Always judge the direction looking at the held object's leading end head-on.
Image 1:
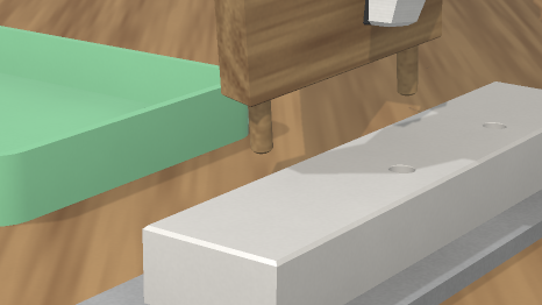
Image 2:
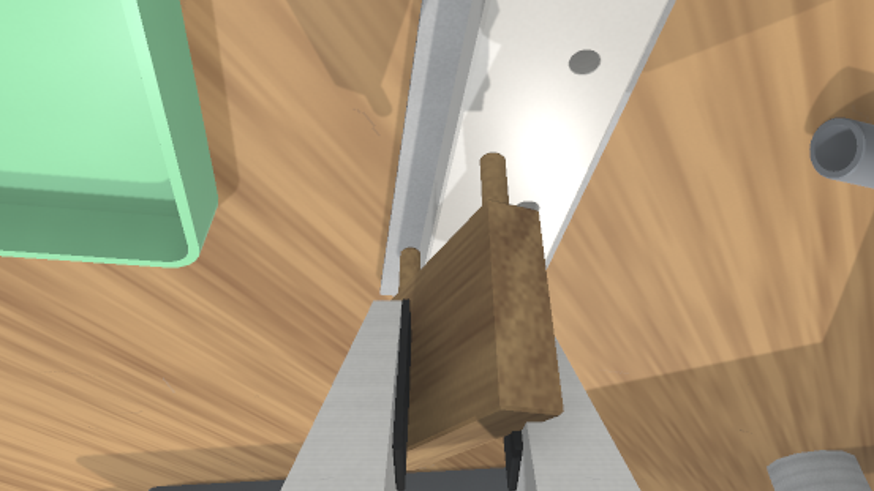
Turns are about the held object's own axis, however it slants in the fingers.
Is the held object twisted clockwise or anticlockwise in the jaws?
anticlockwise
